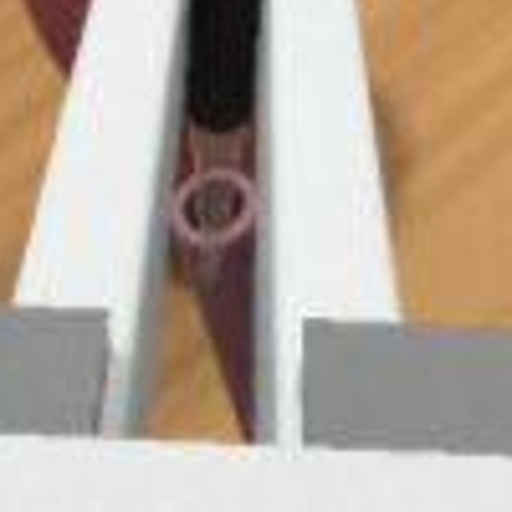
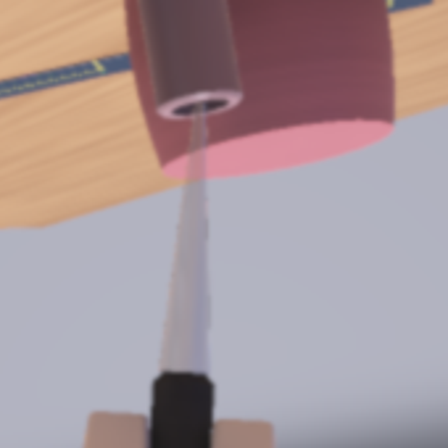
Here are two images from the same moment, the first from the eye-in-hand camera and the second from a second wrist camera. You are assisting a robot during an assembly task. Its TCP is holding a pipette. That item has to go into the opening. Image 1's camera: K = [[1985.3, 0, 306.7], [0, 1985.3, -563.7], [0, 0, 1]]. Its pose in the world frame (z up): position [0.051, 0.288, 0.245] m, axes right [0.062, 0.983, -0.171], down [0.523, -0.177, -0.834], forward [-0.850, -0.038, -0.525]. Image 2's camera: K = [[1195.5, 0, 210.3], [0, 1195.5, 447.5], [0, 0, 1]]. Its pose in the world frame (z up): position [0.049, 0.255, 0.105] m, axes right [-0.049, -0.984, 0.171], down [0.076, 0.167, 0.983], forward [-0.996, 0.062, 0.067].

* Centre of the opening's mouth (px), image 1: [213, 205]
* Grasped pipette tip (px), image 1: [209, 281]
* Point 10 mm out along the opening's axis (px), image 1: [193, 140]
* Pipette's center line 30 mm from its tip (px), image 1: [220, 83]
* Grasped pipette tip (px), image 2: [200, 102]
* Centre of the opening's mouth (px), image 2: [200, 107]
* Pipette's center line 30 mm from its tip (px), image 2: [182, 410]
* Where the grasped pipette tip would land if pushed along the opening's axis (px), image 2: [197, 86]
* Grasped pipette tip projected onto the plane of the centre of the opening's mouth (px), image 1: [212, 291]
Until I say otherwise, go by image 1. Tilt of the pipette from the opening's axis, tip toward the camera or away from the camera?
Away
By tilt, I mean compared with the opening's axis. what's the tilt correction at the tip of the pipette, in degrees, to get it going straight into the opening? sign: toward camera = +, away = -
+7°
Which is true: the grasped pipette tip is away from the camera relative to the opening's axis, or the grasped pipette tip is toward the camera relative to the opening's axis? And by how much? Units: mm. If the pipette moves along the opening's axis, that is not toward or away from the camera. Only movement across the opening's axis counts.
Toward, 9.3 mm
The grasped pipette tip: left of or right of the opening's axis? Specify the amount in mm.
Left, 2.6 mm
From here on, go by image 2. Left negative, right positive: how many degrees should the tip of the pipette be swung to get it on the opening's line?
-13°
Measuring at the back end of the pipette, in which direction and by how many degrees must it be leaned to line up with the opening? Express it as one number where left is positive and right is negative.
-13°
